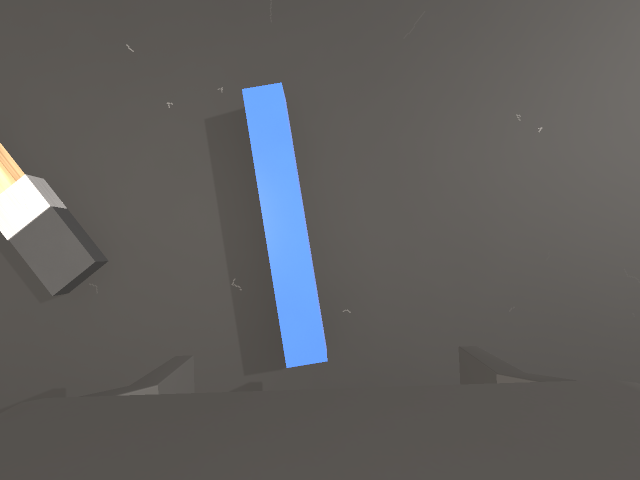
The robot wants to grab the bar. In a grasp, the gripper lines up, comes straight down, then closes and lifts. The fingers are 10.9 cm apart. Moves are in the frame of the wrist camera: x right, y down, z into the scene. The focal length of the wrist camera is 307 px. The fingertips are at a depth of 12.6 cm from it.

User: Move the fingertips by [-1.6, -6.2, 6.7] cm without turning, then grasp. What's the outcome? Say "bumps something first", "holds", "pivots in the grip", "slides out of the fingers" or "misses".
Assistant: holds

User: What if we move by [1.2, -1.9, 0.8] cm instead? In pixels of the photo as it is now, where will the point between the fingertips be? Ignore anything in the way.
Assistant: [354, 324]

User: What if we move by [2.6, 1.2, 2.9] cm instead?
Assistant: [376, 374]

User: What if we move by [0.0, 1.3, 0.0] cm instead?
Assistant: [326, 407]

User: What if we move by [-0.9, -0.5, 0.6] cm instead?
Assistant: [304, 358]
